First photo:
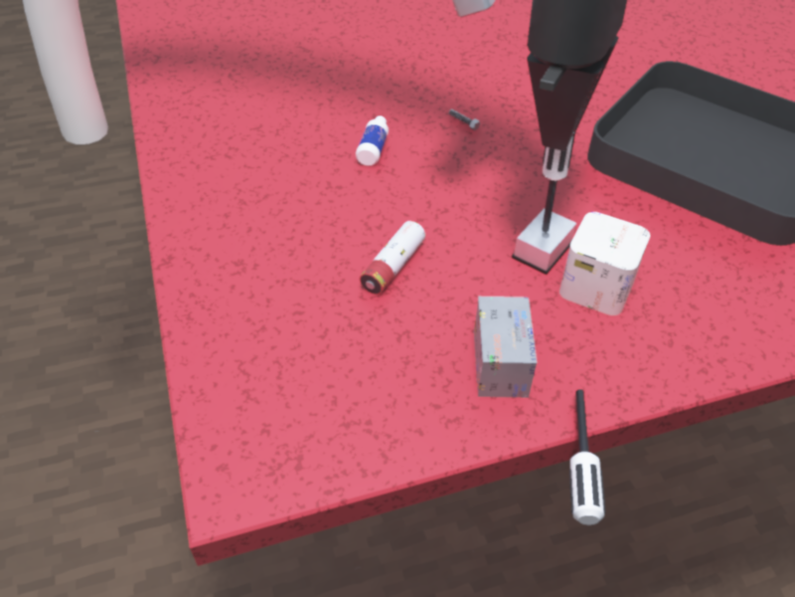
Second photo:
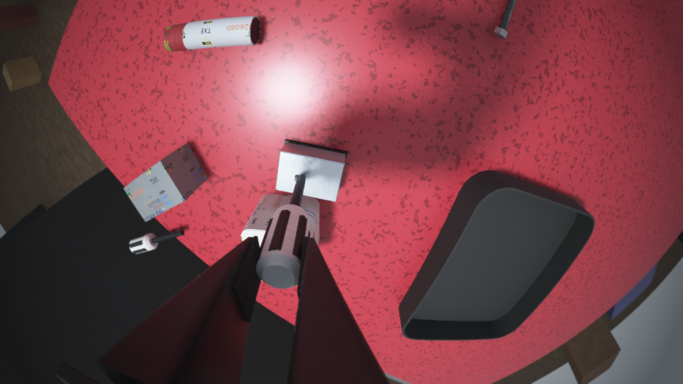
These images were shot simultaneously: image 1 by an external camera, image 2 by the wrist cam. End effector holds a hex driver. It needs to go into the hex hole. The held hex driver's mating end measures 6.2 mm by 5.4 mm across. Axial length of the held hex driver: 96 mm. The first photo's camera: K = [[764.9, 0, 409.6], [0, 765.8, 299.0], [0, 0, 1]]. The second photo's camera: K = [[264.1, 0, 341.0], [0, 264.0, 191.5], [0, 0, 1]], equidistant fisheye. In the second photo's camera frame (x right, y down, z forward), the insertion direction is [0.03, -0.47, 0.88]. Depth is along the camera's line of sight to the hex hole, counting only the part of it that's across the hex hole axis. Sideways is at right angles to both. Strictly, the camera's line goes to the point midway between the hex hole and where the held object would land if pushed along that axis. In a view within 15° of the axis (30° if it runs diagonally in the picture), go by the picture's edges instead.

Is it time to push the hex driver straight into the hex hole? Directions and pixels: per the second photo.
Not yet. Swing the hex driver's rear end 3° left and 4° away from the camera, pivoting on its tip. Turn it 11° clockwise, as seen from its rear end. Shift the hex driver 1.5 mm left and 2.6 mm away from the camera. Then slide it straight in.
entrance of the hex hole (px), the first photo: [545, 235]
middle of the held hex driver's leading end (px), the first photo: [545, 230]
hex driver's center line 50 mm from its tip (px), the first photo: [553, 178]
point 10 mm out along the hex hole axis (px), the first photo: [547, 226]
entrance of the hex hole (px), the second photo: [299, 178]
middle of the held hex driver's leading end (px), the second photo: [301, 177]
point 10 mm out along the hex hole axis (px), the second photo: [296, 185]
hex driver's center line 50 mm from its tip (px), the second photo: [292, 215]
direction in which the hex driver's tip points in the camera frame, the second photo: [-0.04, -0.43, 0.90]
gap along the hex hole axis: 2.5 mm
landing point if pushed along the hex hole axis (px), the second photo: [302, 176]
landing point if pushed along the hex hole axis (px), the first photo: [544, 232]
